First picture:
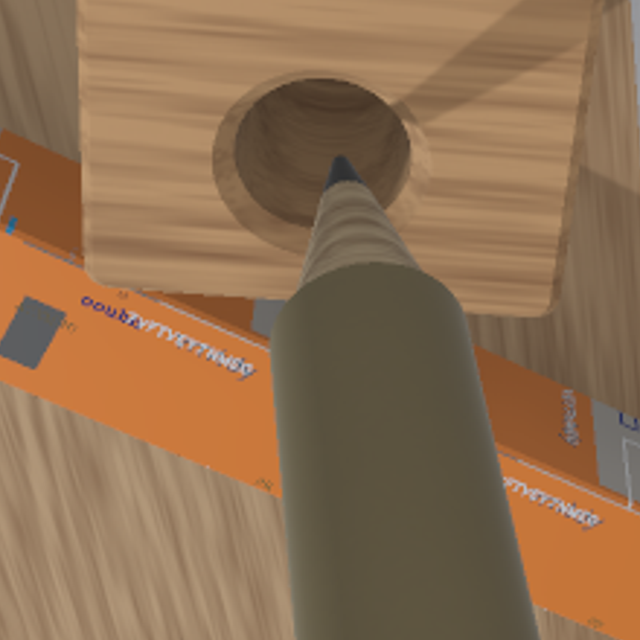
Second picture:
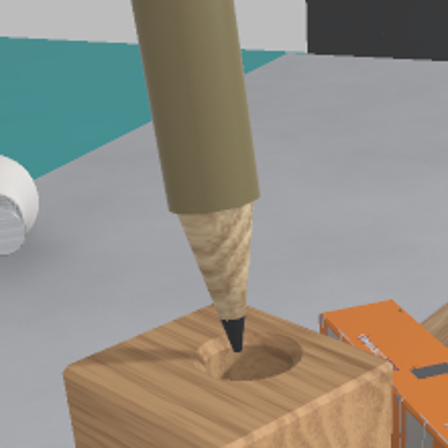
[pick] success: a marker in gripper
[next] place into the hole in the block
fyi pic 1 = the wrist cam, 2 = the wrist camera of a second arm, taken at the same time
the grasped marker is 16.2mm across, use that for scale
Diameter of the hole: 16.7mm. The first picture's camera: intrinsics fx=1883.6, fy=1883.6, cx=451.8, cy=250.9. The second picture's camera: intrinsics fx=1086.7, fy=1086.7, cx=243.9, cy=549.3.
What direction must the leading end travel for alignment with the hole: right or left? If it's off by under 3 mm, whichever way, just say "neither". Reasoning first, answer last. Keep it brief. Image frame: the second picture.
Leading end at [237, 351], hole at [247, 355]
Gap along the axis ≈ 0.6 mm
Pushed straight in, it lands at [238, 354]
Its miss has a component of 9.7 px left
Scale that way ≈ 5.37 px/mm
Offset = 9.7 / 5.37 = 1.8 mm
So: neither
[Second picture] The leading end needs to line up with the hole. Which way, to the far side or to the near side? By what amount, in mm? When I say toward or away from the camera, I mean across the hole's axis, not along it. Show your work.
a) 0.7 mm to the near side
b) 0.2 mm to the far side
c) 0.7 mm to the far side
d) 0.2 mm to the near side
The second picture: leading end at [237, 351], hole at [247, 355]
The first picture: leading end at [340, 163], hole at [321, 166]
Let g be the gap along the axis, d the offset away from the second picture's camera, and s the offset to the right in the second picture
s ≈ -1.8 mm
In the second picture it looks 0.9 mm out along the axis: 0.9 g + 0.44 d = 0.9
In the first picture it looks 1.7 mm across the axis (right is positive): 0.79 d - 0.62 s = 1.7
Solving: g = 0.6 mm, d = 0.7 mm
So: a
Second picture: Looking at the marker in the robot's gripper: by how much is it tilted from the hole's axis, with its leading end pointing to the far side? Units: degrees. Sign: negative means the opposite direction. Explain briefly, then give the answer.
If it were straight, the marker would be seen about 64° from end-on
It's seen about 71° from end-on
Its back end leans 71 - 64 = 7° to the far side, so its leading end points to the near side
So: -7
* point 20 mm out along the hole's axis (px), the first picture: [308, 290]
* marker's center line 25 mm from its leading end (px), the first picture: [366, 326]
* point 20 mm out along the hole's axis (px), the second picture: [241, 251]
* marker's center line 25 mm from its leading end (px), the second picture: [216, 215]
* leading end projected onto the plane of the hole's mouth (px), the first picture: [340, 159]
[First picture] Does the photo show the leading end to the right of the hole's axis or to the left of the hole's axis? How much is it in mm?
1.7 mm right
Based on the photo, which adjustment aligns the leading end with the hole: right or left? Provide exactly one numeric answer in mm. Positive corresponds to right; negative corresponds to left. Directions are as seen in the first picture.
-1.7
